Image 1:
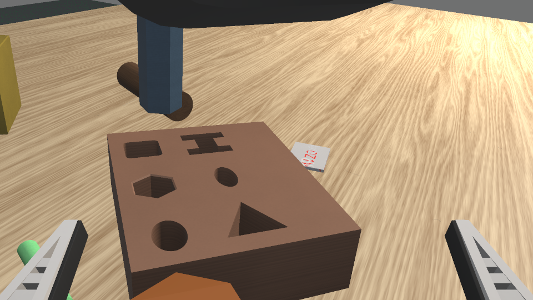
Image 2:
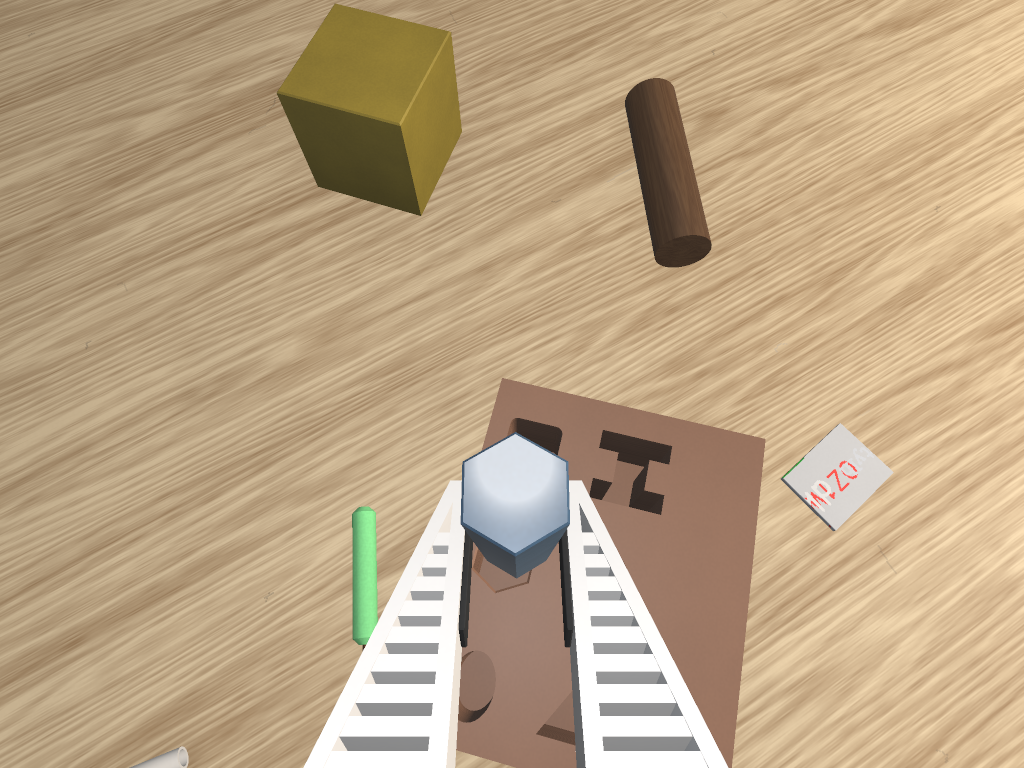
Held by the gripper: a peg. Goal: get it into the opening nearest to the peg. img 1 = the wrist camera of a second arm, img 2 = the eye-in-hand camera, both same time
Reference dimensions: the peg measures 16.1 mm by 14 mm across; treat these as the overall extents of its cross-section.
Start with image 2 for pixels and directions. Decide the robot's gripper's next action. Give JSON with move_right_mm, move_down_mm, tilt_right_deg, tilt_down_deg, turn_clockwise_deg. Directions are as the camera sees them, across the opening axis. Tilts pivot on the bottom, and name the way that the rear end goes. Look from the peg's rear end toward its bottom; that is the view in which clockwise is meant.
{"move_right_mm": -3.7, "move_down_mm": -0.6, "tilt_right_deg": 0, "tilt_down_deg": -3, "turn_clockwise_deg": 14}
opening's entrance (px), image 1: (153, 185)
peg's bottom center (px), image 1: (160, 106)
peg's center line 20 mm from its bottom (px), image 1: (160, 56)
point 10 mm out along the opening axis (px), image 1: (153, 164)
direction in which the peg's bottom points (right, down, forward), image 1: [-0.11, 0.87, 0.48]
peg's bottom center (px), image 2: (516, 543)
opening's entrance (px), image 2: (503, 558)
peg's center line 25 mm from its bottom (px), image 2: (516, 532)
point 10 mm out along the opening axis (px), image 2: (503, 553)
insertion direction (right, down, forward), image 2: [0.00, 0.38, 0.93]
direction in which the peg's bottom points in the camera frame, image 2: [0.00, 0.34, 0.94]
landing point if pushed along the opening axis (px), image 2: (516, 560)
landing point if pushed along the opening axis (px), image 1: (162, 184)
